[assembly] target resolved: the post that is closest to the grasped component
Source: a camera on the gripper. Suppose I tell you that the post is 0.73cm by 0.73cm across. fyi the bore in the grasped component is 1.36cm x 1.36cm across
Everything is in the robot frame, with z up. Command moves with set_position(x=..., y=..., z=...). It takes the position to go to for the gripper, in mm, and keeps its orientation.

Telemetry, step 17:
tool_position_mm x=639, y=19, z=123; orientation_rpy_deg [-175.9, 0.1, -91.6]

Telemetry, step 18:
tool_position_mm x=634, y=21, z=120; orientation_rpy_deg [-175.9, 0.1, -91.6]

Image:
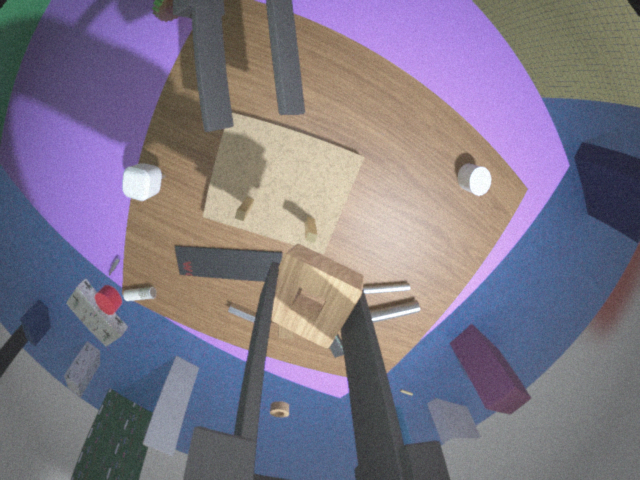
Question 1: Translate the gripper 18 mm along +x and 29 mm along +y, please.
set_position(x=652, y=50, z=120)
